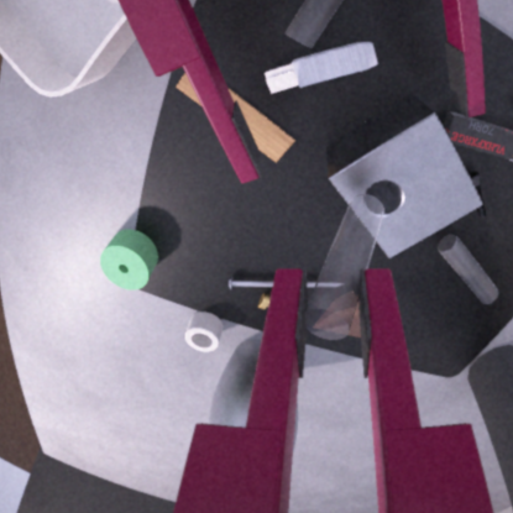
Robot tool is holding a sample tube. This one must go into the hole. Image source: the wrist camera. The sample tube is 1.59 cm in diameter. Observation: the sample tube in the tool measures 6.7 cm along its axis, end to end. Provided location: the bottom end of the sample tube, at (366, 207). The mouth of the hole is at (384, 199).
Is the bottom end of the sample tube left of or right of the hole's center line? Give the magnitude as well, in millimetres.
9 mm left
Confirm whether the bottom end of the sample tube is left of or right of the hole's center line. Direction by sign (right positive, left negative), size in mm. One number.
-9
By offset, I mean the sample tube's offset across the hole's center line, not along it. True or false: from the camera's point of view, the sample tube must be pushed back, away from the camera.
True
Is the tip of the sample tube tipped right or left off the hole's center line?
right
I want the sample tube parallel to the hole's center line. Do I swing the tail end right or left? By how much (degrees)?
18.8° right
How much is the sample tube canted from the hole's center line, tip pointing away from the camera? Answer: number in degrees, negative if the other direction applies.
-1.4
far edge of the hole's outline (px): (388, 214)
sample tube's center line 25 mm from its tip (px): (354, 243)
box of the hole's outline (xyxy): [365, 181, 402, 215]
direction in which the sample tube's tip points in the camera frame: [0.26, -0.62, 0.74]
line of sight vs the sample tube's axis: 36.4°
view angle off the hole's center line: 28.7°
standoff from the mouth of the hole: 14 mm
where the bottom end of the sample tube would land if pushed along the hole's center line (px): (363, 194)
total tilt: 18.9°
